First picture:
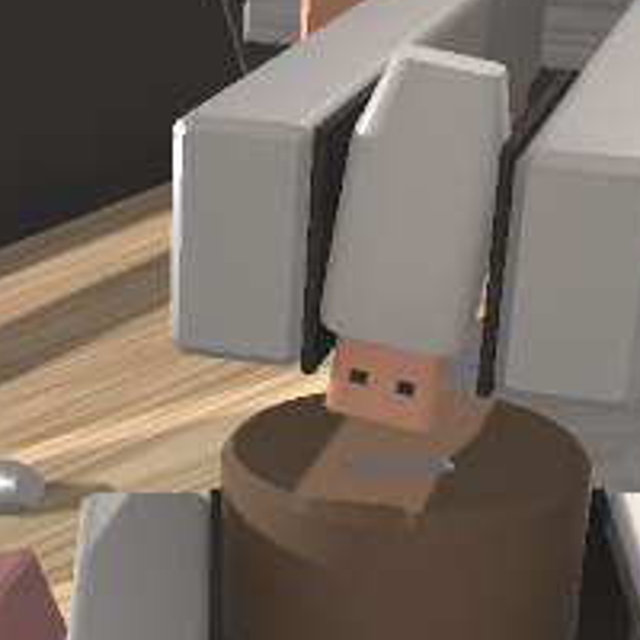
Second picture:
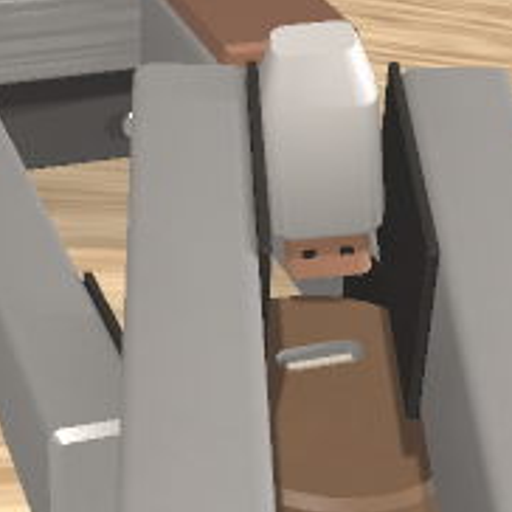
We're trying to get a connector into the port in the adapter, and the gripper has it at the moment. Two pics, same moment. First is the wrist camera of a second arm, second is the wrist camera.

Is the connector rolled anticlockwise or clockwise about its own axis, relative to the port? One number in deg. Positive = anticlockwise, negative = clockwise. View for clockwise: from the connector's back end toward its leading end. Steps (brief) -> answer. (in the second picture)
Across its leading end, its midline runs from (287, 274) to (370, 266)
Matched to the port, that would run from (289, 281) to (367, 259)
So it's rolled about 16° clockwise
Final answer: -16
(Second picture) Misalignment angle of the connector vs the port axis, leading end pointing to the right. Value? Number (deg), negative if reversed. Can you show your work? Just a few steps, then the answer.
Leading end at (328, 270)
20 mm back along its center line: (317, 102)
If it were straight, that would be at (350, 99)
The difference has a component of 32.6 px to the left
At about 10.94 px/mm, that's 32.6 / 10.94 = 3.0 mm
Its back end leans asin(3.0 / 20) = 9° that way, so its leading end points to the right
Final answer: 9
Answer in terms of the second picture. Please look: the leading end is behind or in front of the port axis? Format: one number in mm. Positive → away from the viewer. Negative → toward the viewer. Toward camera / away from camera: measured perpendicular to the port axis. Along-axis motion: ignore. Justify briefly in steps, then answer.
The second picture: leading end at (328, 270), port at (321, 354)
The first picture: leading end at (377, 418), port at (397, 466)
Let g be the gap along the axis, d the offset away from the second picture's camera, and s the offset to the right in the second picture
s ≈ -0.3 mm
In the second picture it looks 8.3 mm out along the axis: 0.76 g + 0.65 d = 8.3
In the first picture it looks 3.6 mm out along the axis: 0.93 g - 0.34 d + 0.13 s = 3.6
Solving: g = 6.0 mm, d = 5.7 mm
Final answer: 5.7
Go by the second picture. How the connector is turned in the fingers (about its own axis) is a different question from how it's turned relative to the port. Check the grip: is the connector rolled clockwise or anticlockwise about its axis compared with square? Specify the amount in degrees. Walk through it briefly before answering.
Across its leading end, its midline runs from (287, 274) to (370, 266)
Square in the fingers, that would run from (287, 273) to (370, 267)
So it's rolled about 1° anticlockwise
Final answer: anticlockwise, 1°
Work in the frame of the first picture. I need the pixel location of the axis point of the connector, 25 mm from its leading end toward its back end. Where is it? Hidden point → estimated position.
(445, 87)
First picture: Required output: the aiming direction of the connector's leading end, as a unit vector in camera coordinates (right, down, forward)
[-0.15, 0.87, 0.47]
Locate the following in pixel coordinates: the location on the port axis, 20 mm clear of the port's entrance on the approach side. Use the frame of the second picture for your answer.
(342, 187)
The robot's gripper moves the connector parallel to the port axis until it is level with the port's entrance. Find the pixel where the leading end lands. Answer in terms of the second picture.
(322, 317)
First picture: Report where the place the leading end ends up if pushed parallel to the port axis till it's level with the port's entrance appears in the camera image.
(374, 491)
